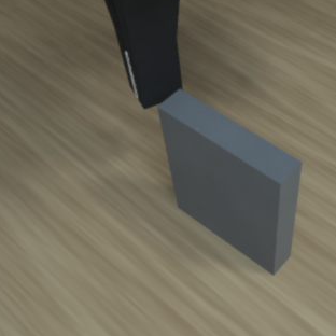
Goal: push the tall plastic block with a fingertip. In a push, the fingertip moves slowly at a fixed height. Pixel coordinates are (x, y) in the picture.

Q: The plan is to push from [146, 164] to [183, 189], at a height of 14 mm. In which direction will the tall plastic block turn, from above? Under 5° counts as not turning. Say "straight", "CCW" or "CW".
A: straight
